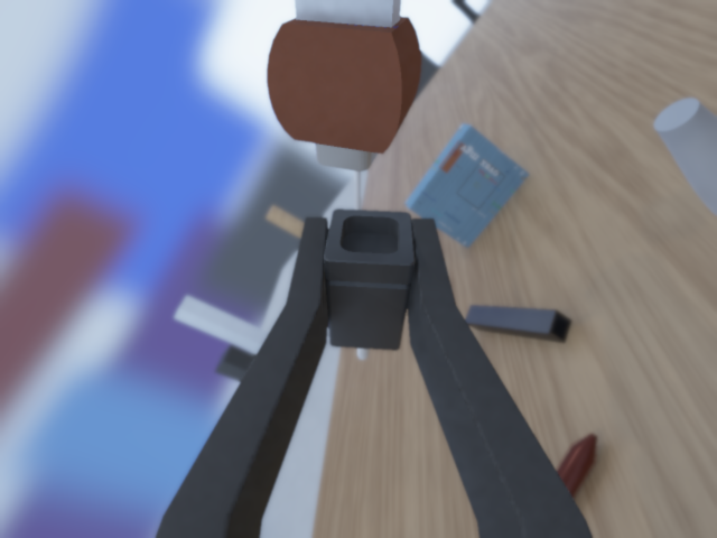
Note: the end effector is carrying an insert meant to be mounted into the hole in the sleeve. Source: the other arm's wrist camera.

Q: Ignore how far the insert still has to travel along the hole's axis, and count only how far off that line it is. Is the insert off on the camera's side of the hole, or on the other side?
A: the other side
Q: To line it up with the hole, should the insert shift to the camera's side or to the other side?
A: the camera's side
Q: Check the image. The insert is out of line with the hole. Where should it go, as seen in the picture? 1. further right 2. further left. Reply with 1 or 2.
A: 1
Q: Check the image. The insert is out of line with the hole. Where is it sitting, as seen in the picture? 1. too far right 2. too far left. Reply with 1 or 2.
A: 2
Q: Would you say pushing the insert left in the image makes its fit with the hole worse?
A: Yes
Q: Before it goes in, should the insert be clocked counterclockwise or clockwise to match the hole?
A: counterclockwise
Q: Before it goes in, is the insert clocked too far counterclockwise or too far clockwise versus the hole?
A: clockwise
